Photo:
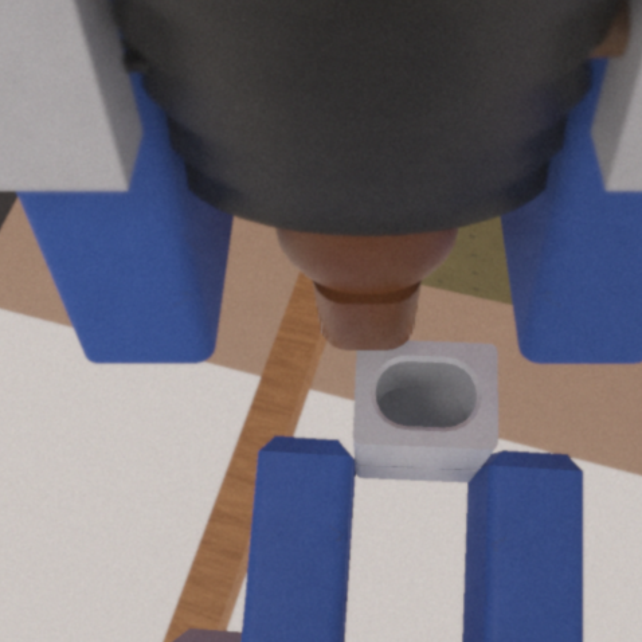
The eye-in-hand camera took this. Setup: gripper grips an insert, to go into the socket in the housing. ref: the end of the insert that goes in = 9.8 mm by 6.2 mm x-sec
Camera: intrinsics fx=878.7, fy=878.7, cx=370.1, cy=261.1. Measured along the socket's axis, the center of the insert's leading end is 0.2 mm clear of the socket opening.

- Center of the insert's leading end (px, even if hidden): [367, 322]
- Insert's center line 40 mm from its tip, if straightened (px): [367, 120]
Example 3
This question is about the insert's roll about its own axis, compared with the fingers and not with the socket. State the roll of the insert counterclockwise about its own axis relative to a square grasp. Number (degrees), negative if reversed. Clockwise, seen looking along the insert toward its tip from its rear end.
0
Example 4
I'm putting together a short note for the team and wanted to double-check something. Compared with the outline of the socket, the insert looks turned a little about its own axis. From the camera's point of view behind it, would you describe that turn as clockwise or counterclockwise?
Counterclockwise
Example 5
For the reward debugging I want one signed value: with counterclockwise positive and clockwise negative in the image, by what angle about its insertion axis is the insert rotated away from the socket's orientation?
2°
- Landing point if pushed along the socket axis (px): [367, 323]
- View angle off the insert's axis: 18°
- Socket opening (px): [426, 392]
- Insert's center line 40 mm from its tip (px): [367, 120]
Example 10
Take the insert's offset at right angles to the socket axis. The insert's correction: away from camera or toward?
Toward the camera.
